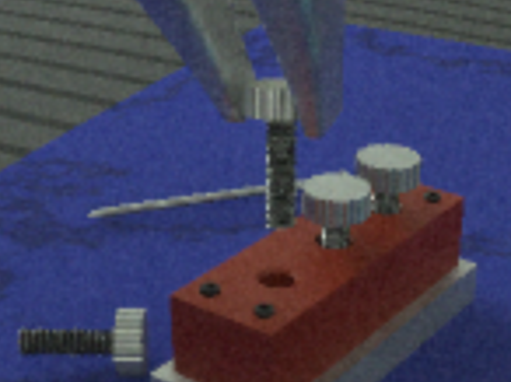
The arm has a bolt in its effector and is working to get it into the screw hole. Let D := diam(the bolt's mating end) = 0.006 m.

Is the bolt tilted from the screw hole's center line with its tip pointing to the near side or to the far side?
Near side
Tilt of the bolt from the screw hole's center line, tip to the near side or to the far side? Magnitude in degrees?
11° to the near side
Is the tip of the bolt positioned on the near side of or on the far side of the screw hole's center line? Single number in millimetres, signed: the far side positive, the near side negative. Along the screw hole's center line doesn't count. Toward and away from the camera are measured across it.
-1
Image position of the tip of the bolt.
[280, 225]
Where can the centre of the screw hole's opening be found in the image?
[277, 277]
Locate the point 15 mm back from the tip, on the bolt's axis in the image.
[281, 147]
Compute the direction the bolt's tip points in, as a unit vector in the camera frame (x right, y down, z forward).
[-0.02, 0.94, 0.33]
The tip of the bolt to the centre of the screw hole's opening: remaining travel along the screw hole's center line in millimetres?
12 mm
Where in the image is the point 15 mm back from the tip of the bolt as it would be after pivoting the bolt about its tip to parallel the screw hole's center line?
[281, 152]
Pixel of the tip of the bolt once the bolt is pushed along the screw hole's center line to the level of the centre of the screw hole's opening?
[280, 280]
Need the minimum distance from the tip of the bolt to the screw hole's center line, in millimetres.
1
